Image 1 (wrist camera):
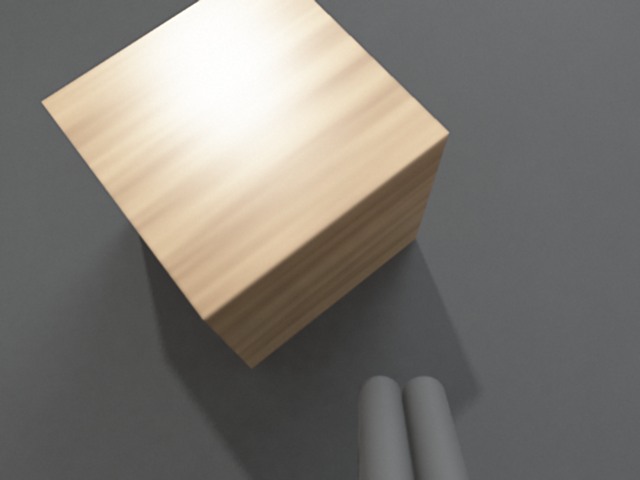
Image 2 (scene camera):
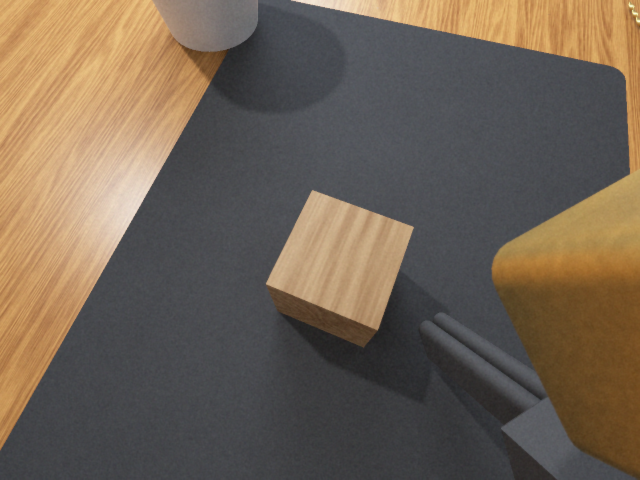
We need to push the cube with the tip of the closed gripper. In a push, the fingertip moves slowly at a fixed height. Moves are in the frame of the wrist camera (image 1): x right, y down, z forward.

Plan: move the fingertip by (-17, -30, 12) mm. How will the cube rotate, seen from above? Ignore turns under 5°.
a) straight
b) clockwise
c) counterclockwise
a

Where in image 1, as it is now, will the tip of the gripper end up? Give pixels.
(308, 253)
